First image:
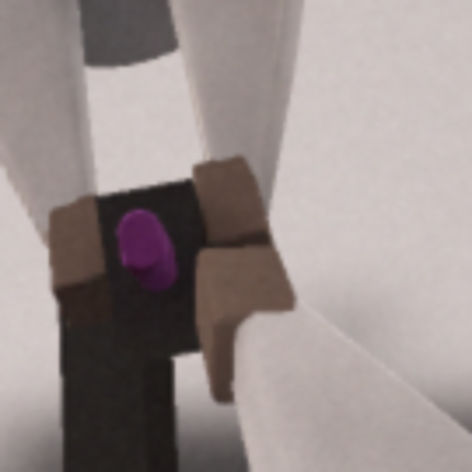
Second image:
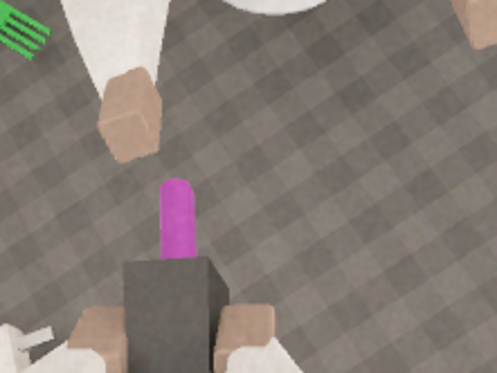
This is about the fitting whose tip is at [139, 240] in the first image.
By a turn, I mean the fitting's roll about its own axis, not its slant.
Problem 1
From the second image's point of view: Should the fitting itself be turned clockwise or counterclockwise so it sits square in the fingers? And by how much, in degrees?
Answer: Clockwise, 5°

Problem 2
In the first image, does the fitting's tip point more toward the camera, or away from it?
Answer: Toward
